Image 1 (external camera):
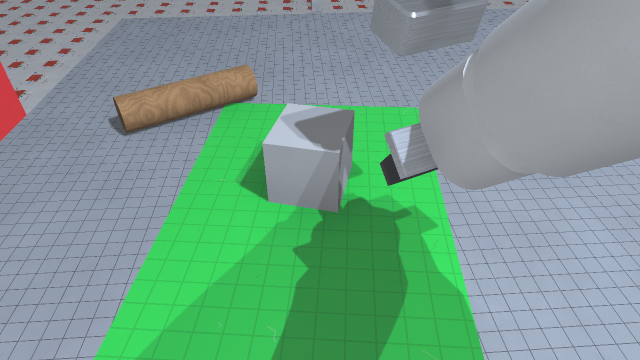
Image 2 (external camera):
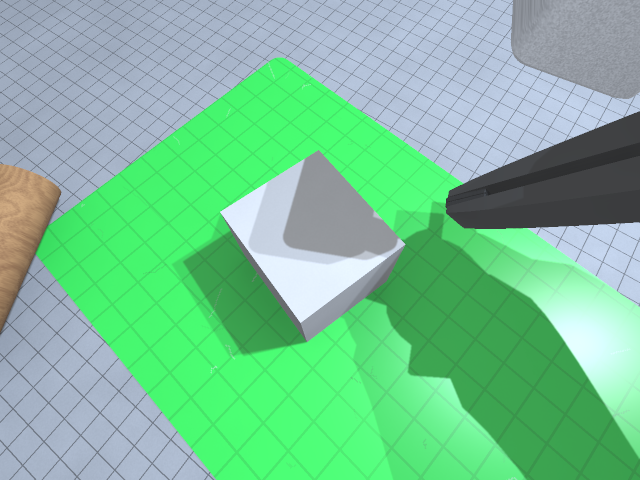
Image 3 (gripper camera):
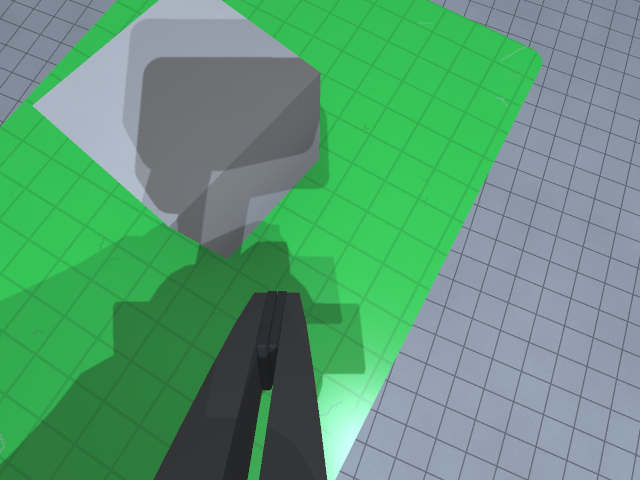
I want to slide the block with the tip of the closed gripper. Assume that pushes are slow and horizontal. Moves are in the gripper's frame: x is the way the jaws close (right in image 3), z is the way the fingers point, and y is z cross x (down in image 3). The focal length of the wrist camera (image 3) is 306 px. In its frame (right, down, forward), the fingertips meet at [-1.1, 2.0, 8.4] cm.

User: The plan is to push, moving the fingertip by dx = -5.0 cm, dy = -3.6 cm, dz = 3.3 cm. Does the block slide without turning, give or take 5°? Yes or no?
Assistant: No
